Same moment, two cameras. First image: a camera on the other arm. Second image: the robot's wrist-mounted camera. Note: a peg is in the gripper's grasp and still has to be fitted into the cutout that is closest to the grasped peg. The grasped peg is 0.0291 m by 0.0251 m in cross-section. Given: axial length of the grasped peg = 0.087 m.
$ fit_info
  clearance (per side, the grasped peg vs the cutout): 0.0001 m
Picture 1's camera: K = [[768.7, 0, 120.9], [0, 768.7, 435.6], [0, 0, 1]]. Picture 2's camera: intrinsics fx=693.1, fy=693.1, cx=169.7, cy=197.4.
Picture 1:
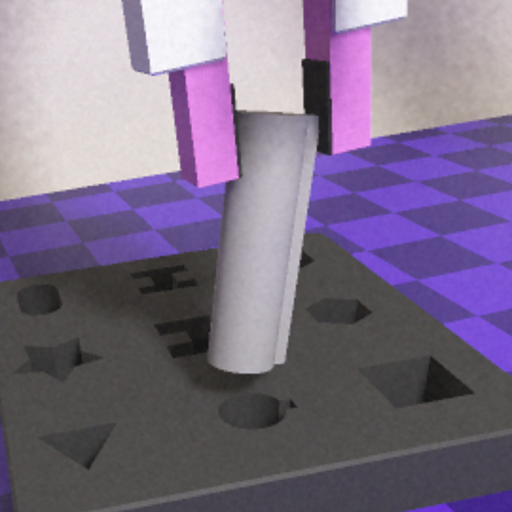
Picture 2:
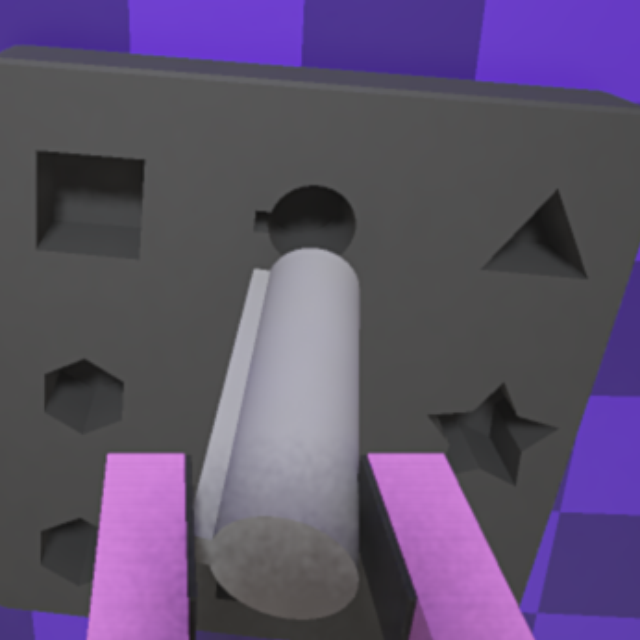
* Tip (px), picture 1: (240, 361)
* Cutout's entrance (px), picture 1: (251, 410)
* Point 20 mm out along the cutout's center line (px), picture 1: (252, 363)
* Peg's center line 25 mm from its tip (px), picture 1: (248, 297)
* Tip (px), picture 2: (312, 287)
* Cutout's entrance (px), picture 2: (311, 226)
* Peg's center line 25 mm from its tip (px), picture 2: (306, 343)
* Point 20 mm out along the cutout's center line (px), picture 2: (320, 255)
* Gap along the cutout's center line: 0.0144 m
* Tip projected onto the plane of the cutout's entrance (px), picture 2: (306, 265)
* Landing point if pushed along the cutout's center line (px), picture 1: (240, 394)
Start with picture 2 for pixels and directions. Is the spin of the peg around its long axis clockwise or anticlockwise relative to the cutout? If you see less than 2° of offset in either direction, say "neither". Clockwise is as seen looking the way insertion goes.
neither
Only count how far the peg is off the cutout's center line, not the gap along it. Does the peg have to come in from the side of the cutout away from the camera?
Yes
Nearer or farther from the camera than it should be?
farther
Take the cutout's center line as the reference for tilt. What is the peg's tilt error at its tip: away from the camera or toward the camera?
The tip is off by 3° toward the camera.
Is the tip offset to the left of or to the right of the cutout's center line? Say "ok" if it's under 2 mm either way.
Left
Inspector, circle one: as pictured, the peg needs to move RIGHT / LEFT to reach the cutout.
Right
